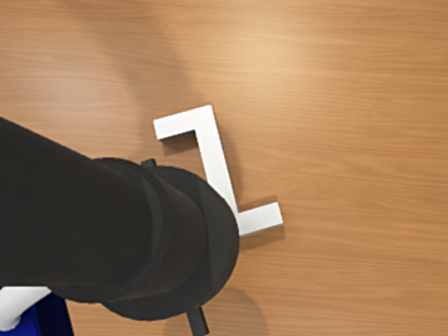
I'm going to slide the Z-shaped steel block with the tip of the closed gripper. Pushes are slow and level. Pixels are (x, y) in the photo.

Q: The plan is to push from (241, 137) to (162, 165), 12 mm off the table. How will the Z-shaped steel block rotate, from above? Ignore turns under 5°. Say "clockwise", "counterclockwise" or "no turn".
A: counterclockwise
